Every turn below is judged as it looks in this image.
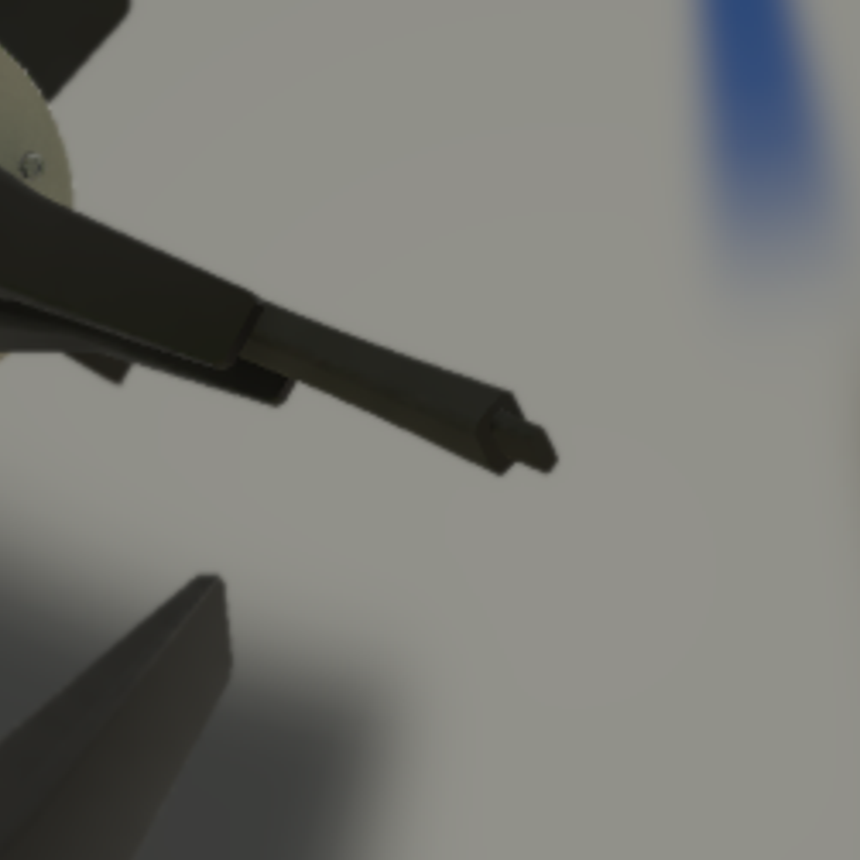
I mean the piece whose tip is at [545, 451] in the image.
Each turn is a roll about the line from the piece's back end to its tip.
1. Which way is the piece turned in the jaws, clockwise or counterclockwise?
clockwise
